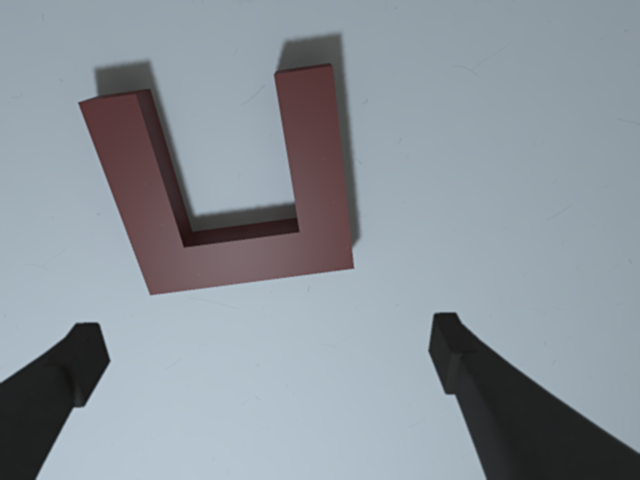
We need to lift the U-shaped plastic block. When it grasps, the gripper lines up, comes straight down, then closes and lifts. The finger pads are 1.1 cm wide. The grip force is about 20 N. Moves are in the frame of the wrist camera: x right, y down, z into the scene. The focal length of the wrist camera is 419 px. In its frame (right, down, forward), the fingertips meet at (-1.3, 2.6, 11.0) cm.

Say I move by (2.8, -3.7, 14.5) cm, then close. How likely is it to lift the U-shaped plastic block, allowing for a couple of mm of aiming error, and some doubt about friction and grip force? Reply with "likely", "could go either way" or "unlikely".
unlikely

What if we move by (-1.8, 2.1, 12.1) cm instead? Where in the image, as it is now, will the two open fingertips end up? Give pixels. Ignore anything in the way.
(186, 327) and (341, 322)

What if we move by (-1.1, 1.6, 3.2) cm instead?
(122, 367) and (374, 359)
